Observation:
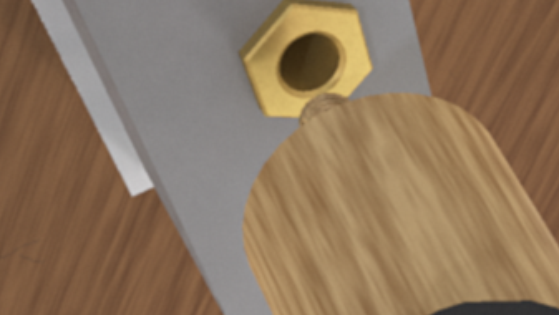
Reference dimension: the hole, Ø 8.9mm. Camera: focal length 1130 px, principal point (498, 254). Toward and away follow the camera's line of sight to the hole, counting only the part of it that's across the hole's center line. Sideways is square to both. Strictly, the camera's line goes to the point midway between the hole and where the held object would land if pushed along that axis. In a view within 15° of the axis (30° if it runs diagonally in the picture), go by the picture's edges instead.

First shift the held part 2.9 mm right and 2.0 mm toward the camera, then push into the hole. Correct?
Not yet. Tilt the held part's back end 5° right and 5° away from the camera, pivoting on its leading end. Then make that move, and slide it straight in.
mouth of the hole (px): (311, 65)
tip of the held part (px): (326, 117)
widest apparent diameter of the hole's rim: 64 px
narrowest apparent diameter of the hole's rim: 54 px
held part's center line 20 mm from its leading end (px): (369, 197)
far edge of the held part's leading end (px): (341, 136)
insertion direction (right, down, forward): [-0.49, -0.57, 0.66]
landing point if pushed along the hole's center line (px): (303, 88)
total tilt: 8°
